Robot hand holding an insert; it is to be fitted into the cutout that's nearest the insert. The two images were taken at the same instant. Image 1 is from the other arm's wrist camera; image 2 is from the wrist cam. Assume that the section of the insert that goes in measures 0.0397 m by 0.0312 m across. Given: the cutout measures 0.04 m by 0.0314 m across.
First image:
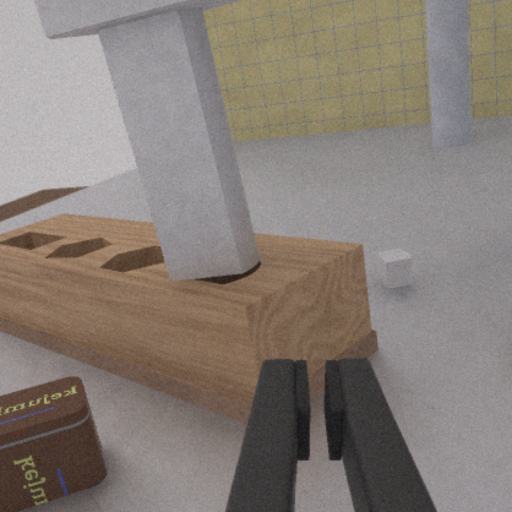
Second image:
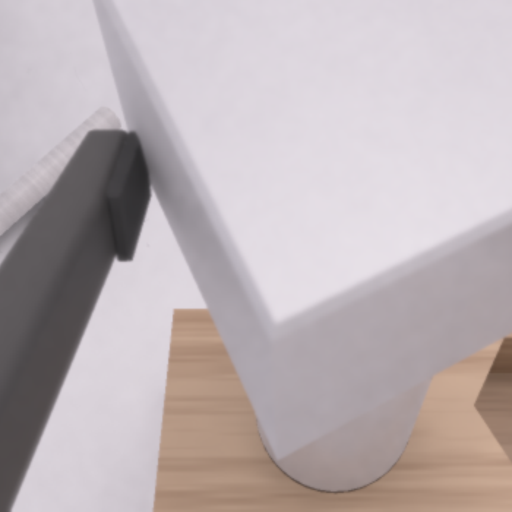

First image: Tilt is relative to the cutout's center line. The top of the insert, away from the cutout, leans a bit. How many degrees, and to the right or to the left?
3° to the left

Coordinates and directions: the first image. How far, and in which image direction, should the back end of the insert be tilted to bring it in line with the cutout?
3° to the right
